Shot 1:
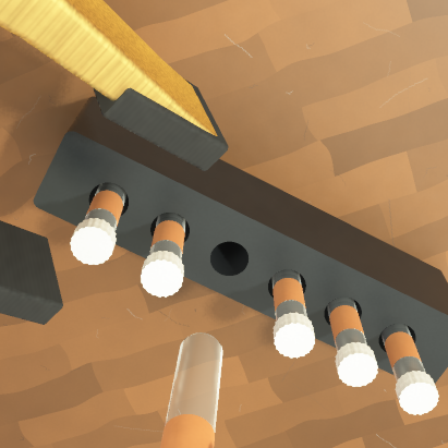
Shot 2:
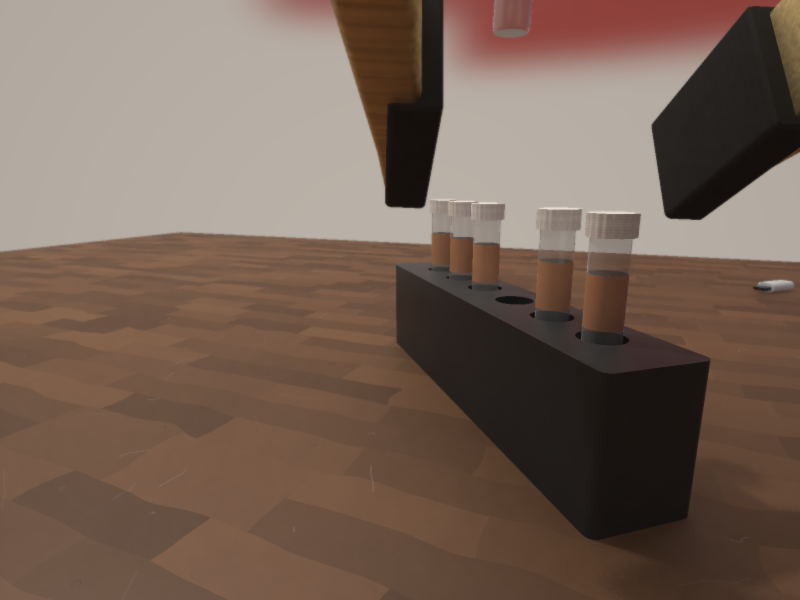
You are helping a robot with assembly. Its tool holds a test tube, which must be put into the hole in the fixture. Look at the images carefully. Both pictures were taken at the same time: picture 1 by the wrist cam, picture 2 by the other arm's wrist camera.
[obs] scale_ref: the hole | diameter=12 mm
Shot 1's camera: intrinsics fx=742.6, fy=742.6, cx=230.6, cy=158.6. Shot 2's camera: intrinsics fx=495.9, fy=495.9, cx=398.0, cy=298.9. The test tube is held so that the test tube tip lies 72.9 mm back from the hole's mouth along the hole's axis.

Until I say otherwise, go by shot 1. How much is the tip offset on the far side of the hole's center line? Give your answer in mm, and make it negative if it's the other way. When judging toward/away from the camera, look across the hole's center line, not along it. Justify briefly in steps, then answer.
Shot 1: tip at [201, 349], hole at [229, 258]
Shot 2: tip at [510, 33], hole at [514, 300]
Let g be the gap along the axis, d the offset away from shot 1's camera, and s the offset to the right in shot 1
s ≈ -6.3 mm
In shot 1 it looks 18.9 mm out along the axis: 0.47 g + 0.88 d + 0.03 s = 18.9
In shot 2 it looks 67.1 mm out along the axis: 0.98 g + 0.19 d + 0.12 s = 67.1
Solving: g = 72.5 mm, d = -17.1 mm
Answer: -17.1
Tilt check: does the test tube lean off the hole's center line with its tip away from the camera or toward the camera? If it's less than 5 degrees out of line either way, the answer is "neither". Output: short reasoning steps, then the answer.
Tip at [201, 349]
20 mm back along its center line: [192, 412]
If it were straight, that would be at [197, 412]
The difference has a component of 0.3 px away from the camera
At about 4.41 px/mm, that's 0.3 / 4.41 = 0.1 mm
Its back end leans asin(0.1 / 20) = 0° that way
Answer: neither
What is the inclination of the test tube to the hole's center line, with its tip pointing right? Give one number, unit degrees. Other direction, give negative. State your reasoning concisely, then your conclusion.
Tip at [201, 349]
20 mm back along its center line: [192, 412]
If it were straight, that would be at [197, 412]
The difference has a component of 5.4 px left
At about 5.39 px/mm, that's 5.4 / 5.39 = 1.0 mm
Its back end leans asin(1.0 / 20) = 3° that way, so its tip points right
Answer: +3
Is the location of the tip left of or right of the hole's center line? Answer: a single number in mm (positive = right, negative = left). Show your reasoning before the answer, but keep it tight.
Tip at [201, 349], hole at [229, 258]
Gap along the axis ≈ 72.9 mm
Pushed straight in, it lands at [210, 207]
Its miss has a component of 20.7 px left
Scale that way ≈ 3.26 px/mm
Offset = 20.7 / 3.26 = 6.3 mm
Answer: -6.3
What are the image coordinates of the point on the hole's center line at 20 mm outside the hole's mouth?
[229, 292]
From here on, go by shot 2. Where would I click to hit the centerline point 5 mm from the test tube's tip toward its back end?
[512, 11]
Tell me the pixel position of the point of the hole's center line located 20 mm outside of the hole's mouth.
[517, 237]
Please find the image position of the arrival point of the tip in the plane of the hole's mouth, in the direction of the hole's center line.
[498, 313]
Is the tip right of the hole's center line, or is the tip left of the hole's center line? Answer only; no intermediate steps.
Left
